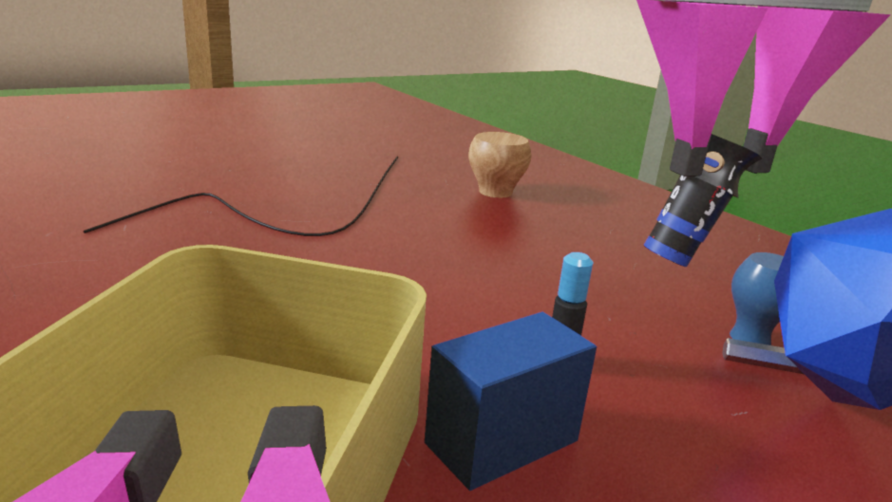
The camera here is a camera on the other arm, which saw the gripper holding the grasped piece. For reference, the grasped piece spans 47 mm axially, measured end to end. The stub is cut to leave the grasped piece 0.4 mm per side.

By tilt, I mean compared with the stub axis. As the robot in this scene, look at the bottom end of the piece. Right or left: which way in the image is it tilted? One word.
left
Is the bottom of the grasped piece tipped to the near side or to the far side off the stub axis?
Near side
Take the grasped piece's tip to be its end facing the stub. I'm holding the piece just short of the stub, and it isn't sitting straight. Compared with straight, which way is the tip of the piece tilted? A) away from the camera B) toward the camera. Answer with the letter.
B
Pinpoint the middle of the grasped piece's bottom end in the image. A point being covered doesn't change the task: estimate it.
(664, 256)
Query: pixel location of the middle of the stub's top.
(579, 256)
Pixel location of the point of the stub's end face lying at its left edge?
(569, 254)
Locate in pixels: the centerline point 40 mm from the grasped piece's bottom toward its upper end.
(720, 161)
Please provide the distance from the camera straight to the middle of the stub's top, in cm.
26.7 cm
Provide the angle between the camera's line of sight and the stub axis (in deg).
67 degrees
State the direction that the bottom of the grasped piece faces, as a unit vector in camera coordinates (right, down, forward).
[-0.42, 0.87, 0.25]
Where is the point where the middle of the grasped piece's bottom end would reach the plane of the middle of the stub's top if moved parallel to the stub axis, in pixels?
(661, 270)
